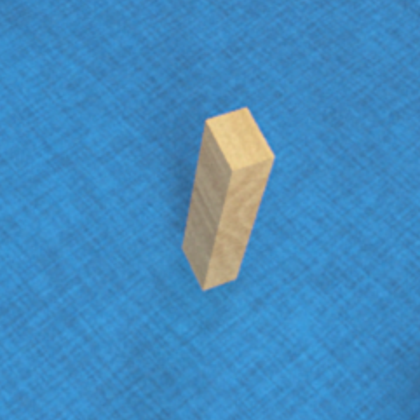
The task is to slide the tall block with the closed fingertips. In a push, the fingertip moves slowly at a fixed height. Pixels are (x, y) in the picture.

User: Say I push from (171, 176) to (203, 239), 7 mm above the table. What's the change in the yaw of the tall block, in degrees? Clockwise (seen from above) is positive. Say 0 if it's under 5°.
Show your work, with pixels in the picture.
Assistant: In the picture, it goes mostly down.
The center of mass is at (222, 208). Projected to the push's height, it's at (210, 255).
The push's line passes through the center of mass.
Pushing down, through the center of mass, slides it with almost no turn.
Answer: 0
